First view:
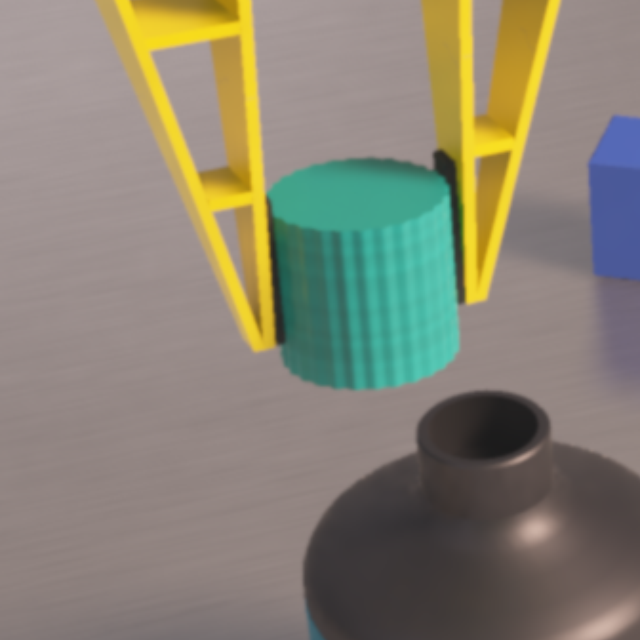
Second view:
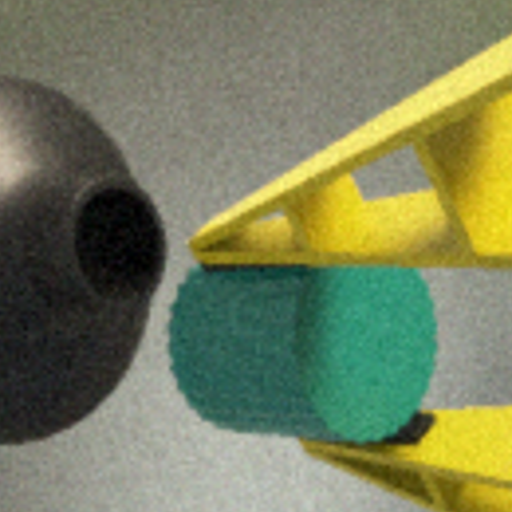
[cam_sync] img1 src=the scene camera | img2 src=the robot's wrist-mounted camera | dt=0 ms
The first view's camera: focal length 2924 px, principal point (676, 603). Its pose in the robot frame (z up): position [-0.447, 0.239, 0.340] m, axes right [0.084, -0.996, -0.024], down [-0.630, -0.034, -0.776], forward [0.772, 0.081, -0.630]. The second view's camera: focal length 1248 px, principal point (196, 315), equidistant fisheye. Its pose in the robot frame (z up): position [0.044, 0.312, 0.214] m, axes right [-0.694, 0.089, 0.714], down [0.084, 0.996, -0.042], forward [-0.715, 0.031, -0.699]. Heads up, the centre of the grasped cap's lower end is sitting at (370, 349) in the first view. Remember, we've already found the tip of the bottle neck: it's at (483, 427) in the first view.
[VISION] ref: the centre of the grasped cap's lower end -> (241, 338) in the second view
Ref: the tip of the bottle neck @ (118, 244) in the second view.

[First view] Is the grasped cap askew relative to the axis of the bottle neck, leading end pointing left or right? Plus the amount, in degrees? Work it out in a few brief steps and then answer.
Leading end at (370, 349)
20 mm back along its center line: (359, 227)
If it were straight, that would be at (357, 235)
The difference has a component of 2.1 px right
At about 6.86 px/mm, that's 2.1 / 6.86 = 0.3 mm
Its rear end leans asin(0.3 / 20) = 1° that way, so its leading end points left
Answer: 1° left

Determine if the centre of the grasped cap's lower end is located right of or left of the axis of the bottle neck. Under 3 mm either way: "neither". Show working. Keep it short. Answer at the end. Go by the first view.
Leading end at (370, 349), bottle neck at (483, 427)
Gap along the axis ≈ 17.9 mm
Pushed straight on, it lands at (380, 445)
Its miss has a component of 103.8 px left
Scale that way ≈ 6.49 px/mm
Offset = 103.8 / 6.49 = 16.0 mm
Answer: Left

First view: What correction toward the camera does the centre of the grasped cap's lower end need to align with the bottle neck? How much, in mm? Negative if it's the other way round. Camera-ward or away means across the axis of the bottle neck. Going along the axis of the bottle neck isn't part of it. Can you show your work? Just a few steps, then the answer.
The first view: leading end at (370, 349), bottle neck at (483, 427)
The second view: leading end at (241, 338), bottle neck at (118, 244)
Let g be the gap along the axis, d the offset away from the first view's camera, and s the offset to the right in the first view
s ≈ -16.0 mm
In the first view it looks 13.0 mm out along the axis: 0.82 g + 0.58 d + 0.01 s = 13.0
In the second view it looks 15.7 mm out along the axis: 0.67 g - 0.73 d - 0.12 s = 15.7
Solving: g = 17.8 mm, d = -2.5 mm
Answer: -2.5

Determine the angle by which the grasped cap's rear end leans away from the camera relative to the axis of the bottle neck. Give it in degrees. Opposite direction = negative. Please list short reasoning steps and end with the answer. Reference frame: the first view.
If it were straight, the grasped cap would be seen about 56° from end-on
It's seen about 64° from end-on
Its rear end leans 64 - 56 = 8° away from the camera, so its leading end points toward the camera
Answer: 8
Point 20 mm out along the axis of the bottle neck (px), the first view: (474, 319)
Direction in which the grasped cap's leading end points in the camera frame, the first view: [0.02, 0.85, 0.52]
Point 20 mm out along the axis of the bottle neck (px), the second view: (215, 232)
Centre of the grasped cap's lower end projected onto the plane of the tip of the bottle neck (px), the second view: (154, 342)

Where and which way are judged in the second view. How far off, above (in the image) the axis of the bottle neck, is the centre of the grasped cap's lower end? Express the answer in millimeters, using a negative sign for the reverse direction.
-15.1

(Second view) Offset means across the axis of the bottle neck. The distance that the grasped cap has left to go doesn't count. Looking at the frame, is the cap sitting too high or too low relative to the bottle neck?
Too low

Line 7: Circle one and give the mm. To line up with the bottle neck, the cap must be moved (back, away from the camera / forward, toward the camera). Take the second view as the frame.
Forward, toward the camera, 5.9 mm
